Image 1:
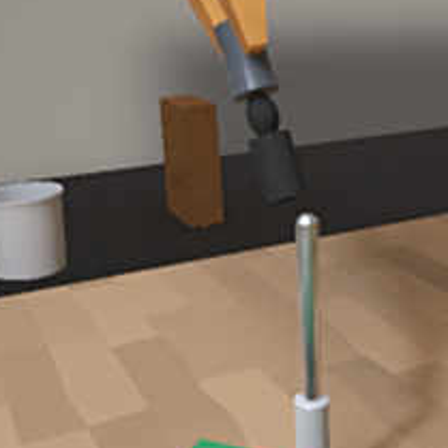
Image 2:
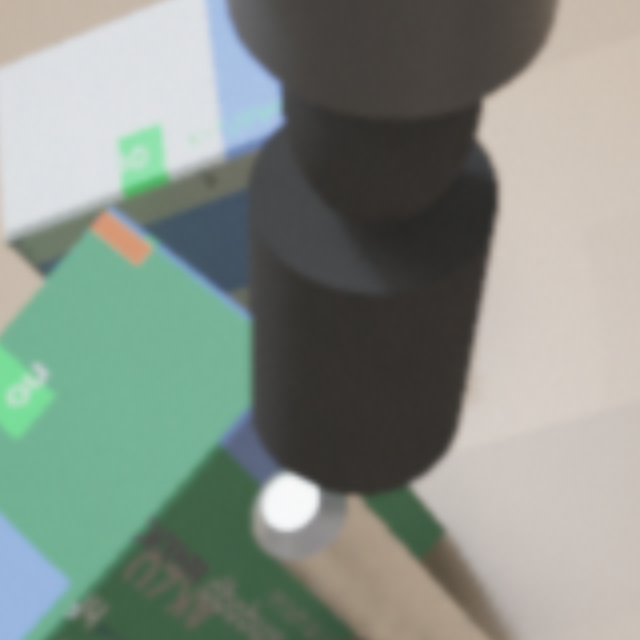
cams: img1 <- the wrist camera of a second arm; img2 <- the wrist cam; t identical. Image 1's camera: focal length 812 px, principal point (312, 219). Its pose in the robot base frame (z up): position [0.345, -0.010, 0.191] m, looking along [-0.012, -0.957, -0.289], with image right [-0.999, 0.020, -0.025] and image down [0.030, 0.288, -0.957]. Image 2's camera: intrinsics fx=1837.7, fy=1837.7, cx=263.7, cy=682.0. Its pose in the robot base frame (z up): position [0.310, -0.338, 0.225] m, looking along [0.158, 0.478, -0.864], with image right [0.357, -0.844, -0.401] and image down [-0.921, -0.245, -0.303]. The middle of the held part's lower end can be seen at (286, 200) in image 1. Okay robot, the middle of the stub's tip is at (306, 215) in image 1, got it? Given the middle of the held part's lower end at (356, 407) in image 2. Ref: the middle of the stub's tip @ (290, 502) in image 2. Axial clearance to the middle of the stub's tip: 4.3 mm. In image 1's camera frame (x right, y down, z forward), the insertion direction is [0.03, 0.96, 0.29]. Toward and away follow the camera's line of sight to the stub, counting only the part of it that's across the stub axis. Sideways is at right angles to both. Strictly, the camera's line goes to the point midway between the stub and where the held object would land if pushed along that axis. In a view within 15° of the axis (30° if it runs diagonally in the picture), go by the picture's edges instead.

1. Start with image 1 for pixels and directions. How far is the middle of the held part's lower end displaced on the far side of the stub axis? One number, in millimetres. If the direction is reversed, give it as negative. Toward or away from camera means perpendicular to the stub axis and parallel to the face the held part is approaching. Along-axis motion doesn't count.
5
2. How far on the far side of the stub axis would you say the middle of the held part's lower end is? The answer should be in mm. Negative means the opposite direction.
5
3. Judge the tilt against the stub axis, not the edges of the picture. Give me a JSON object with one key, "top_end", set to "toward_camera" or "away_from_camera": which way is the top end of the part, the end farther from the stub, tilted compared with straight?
{"top_end": "away_from_camera"}
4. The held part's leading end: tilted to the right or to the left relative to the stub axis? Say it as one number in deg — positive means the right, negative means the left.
14
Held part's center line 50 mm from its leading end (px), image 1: (247, 61)
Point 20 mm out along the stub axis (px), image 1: (304, 157)
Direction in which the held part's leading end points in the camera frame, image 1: [0.27, 0.96, -0.05]
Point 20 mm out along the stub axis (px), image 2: (167, 379)
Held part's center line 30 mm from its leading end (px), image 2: (381, 104)
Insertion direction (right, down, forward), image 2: [0.40, 0.30, 0.86]
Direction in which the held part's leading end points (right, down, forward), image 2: [0.00, 0.42, 0.91]
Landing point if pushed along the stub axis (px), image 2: (377, 433)
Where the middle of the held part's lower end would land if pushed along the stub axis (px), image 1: (287, 212)
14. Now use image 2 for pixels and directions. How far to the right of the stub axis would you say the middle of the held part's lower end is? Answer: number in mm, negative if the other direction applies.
8
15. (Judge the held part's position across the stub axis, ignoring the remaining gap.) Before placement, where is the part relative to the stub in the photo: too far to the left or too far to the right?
It's too far to the right.
